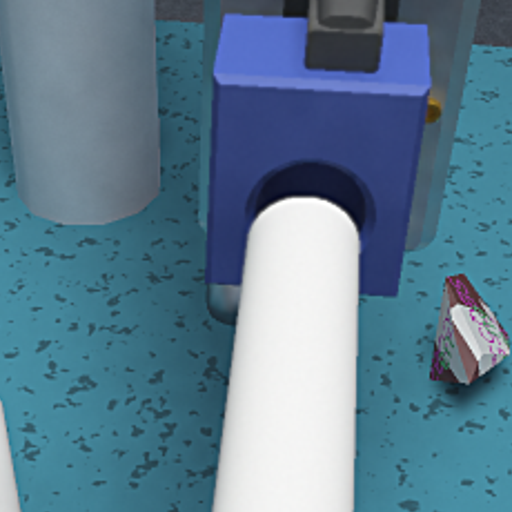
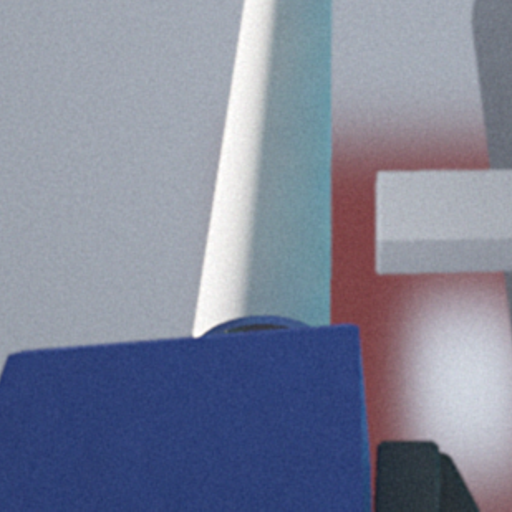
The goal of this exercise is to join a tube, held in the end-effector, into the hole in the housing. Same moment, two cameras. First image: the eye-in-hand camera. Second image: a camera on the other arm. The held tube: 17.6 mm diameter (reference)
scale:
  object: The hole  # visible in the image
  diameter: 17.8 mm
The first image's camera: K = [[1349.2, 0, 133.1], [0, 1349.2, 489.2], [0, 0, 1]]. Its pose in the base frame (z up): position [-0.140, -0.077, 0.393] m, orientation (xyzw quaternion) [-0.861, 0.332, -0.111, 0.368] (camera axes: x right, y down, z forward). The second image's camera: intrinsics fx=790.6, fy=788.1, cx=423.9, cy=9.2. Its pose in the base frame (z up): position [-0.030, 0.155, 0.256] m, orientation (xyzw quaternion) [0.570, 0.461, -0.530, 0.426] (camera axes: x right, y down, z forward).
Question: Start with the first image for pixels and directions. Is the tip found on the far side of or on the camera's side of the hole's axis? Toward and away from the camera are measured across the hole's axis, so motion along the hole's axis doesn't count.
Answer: Far side

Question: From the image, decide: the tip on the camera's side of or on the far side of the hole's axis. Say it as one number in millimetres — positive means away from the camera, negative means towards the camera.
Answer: 1.7

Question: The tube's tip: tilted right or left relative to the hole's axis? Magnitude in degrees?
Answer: 0 degrees
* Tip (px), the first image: (302, 246)
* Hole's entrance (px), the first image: (309, 217)
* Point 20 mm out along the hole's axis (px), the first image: (304, 289)
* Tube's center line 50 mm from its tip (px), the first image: (286, 456)
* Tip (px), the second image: (261, 354)
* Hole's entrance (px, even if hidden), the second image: (244, 402)
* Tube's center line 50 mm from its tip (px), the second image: (282, 93)
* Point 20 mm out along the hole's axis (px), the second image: (257, 265)
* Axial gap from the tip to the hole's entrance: 5.8 mm
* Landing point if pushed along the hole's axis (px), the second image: (257, 398)
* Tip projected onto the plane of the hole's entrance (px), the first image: (304, 226)

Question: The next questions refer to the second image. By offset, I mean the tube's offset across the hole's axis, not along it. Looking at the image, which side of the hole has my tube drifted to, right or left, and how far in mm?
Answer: Right, 1.6 mm
